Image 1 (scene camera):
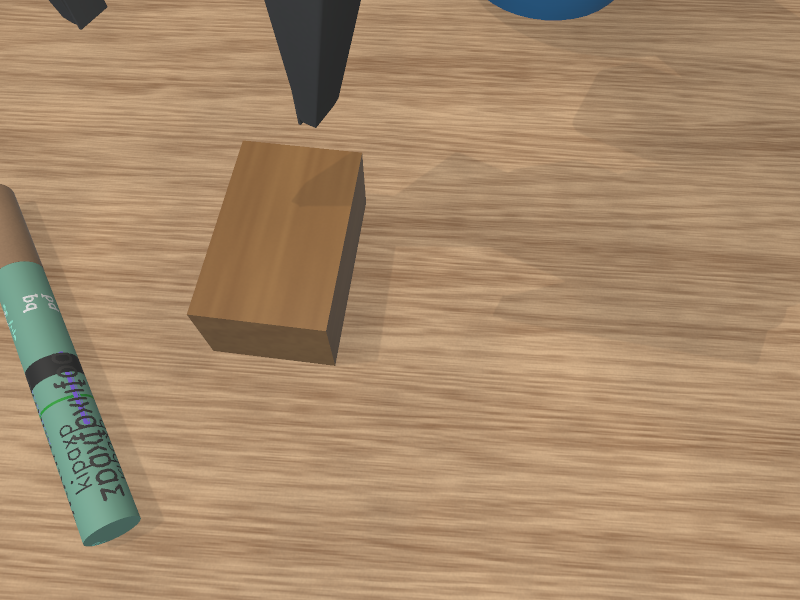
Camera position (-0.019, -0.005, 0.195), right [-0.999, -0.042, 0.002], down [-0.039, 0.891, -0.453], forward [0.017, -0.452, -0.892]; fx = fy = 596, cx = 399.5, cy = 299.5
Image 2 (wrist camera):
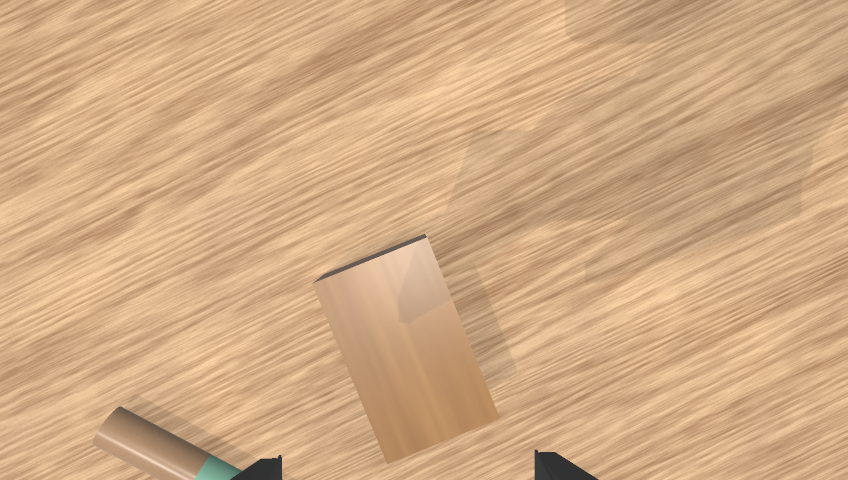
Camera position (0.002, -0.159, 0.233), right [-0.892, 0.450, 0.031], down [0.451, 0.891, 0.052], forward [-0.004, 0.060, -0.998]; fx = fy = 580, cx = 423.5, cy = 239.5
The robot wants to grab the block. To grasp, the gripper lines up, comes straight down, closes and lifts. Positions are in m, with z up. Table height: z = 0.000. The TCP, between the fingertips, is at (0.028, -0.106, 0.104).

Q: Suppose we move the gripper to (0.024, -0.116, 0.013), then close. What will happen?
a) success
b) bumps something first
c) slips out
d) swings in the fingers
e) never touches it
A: a

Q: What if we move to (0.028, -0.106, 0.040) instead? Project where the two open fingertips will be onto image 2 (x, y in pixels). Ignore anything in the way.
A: (323, 386) and (492, 383)

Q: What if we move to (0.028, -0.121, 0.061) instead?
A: (290, 365) and (481, 361)

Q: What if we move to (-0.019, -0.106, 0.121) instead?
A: (478, 404) and (764, 399)
